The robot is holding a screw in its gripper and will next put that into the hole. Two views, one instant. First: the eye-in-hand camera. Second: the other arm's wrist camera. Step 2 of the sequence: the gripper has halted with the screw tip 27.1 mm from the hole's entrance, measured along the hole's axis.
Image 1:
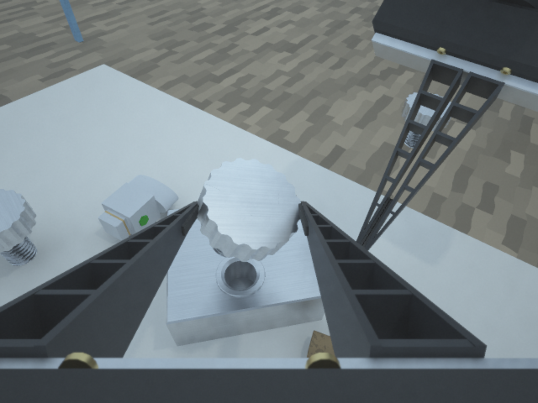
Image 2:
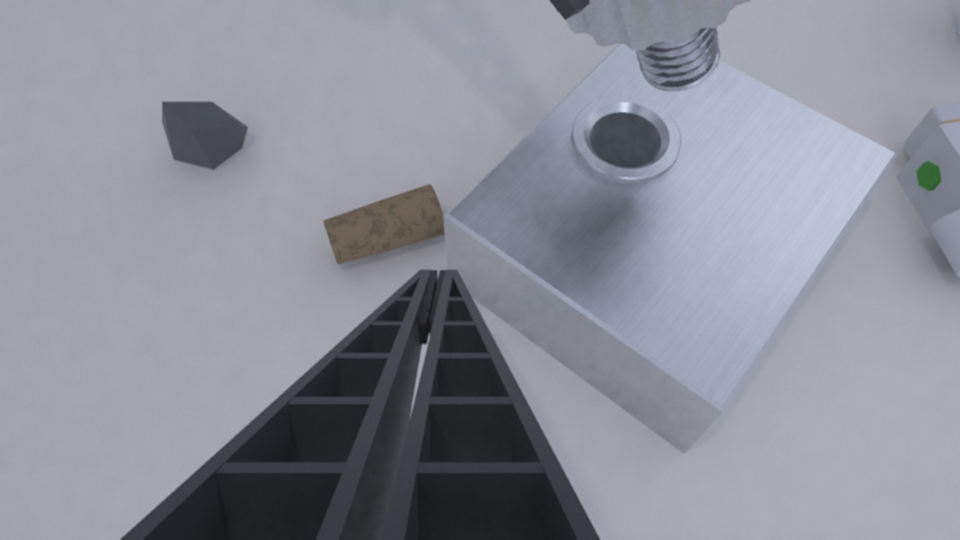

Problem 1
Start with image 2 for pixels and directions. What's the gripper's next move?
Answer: Swing the screw's upper end 19° right and 11° away from the camera, pivoting on its lower end. Move the screw 8 mm left and 4 mm towards the camera. Then guide it straight in.
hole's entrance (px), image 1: (240, 273)
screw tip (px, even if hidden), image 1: (226, 242)
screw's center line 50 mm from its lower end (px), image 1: (254, 200)
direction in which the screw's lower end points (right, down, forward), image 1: [-0.36, 0.48, 0.80]
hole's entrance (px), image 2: (626, 134)
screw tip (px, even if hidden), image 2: (679, 61)
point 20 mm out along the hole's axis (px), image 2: (640, 84)
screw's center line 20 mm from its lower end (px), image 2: (668, 6)
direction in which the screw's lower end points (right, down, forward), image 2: [0.37, 0.39, 0.84]
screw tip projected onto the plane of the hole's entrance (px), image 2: (657, 131)
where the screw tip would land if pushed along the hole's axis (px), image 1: (229, 266)
